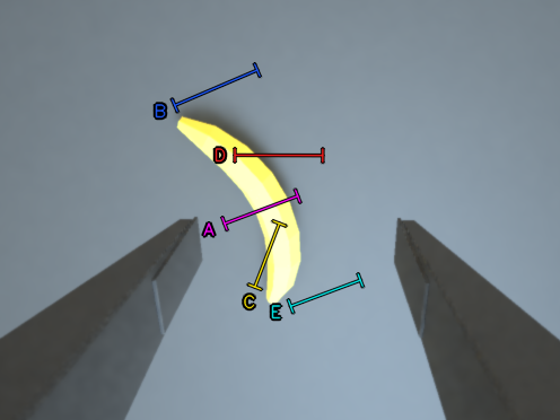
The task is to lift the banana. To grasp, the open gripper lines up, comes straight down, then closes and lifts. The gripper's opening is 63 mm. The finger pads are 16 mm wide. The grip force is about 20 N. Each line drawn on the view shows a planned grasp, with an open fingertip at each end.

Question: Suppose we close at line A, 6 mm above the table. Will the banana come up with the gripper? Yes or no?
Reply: Yes
